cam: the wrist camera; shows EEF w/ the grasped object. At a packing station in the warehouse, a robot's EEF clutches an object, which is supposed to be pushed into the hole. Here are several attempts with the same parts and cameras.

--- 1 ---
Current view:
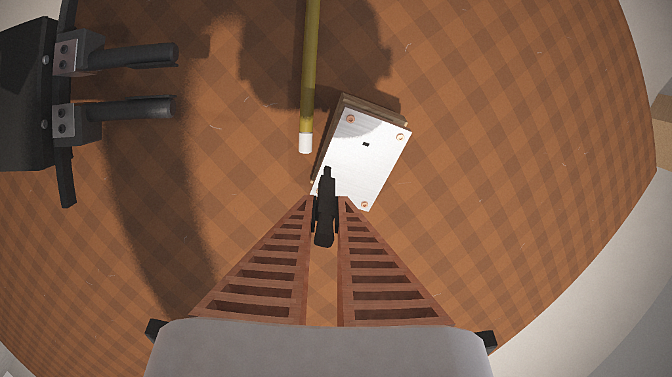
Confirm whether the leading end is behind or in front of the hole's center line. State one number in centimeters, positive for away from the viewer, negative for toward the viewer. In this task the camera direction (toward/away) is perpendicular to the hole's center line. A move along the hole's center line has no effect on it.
+0.06

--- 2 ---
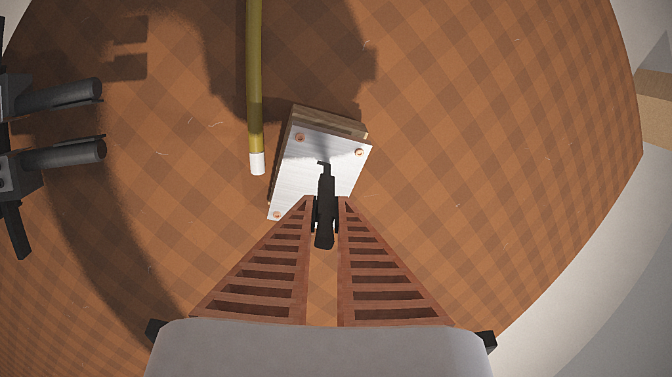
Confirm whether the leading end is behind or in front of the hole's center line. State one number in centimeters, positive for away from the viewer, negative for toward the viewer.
+0.08

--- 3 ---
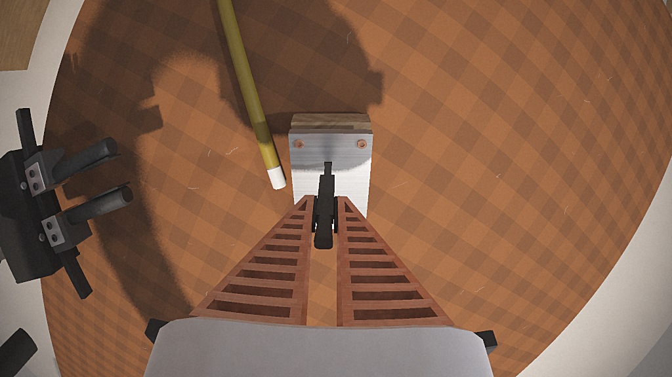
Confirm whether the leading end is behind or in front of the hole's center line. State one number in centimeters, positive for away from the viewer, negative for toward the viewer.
+0.01

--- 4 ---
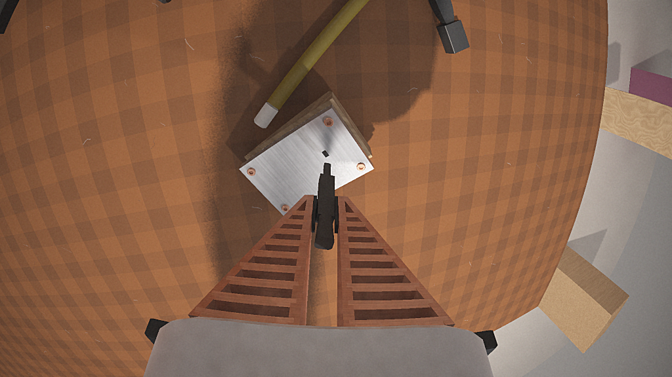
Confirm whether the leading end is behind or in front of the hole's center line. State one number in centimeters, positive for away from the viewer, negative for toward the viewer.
+0.29

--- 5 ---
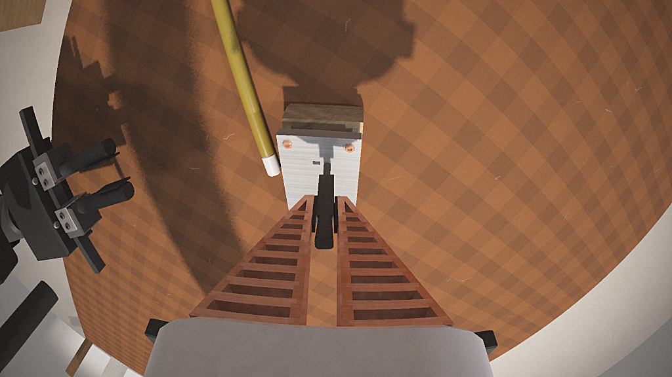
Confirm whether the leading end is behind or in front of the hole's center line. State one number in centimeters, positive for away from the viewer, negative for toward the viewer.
-0.11

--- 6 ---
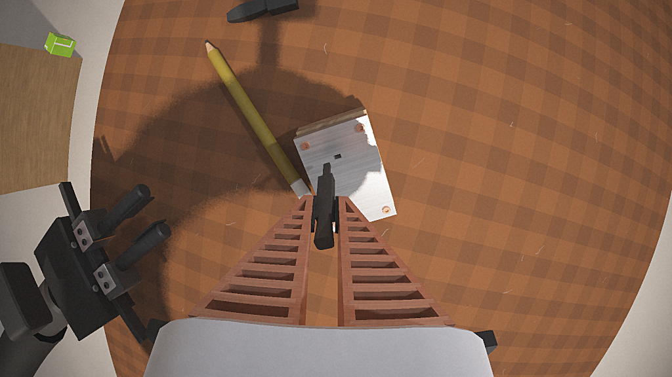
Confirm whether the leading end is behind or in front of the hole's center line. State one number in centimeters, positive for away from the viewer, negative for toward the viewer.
+0.11
